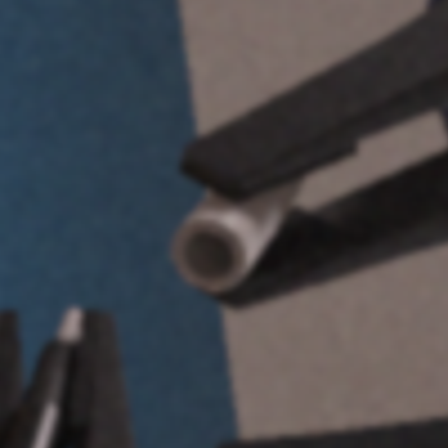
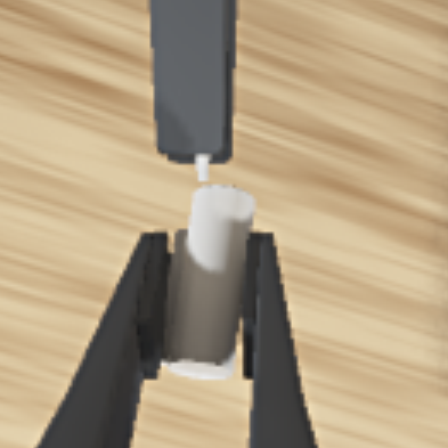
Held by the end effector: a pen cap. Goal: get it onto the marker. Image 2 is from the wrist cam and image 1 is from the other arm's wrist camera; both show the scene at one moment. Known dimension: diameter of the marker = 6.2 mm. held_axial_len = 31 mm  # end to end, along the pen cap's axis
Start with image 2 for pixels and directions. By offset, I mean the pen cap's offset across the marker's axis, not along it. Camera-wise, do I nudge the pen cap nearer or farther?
farther

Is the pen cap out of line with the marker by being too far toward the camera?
Yes

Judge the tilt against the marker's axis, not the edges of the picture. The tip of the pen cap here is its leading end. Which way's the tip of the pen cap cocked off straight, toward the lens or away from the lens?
Away

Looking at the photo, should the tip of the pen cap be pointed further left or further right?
It should be pointed further left.

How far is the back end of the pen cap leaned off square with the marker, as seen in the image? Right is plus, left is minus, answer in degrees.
-7°

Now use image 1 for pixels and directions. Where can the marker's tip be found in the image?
(74, 315)

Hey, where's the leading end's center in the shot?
(208, 256)

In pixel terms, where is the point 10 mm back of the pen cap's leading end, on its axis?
(230, 226)

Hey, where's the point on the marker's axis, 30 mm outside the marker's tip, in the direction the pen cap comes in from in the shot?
(107, 204)

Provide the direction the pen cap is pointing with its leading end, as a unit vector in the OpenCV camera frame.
[-0.33, 0.48, -0.81]

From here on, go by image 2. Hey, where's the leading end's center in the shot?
(224, 197)

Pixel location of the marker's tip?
(202, 179)

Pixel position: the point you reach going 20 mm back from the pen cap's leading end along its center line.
(209, 307)

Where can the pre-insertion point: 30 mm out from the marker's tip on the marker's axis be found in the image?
(200, 336)

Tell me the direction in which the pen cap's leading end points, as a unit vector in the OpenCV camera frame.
[0.09, -0.93, 0.35]

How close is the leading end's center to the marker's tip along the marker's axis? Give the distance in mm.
7.2 mm

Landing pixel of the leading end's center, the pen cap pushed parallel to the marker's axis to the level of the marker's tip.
(225, 157)

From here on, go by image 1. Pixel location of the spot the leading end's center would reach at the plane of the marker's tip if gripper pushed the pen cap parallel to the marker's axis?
(203, 285)

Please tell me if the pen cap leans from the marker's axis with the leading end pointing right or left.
Left

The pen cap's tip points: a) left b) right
a

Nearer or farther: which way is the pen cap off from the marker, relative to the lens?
Nearer

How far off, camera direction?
9.5 mm too close to the camera.
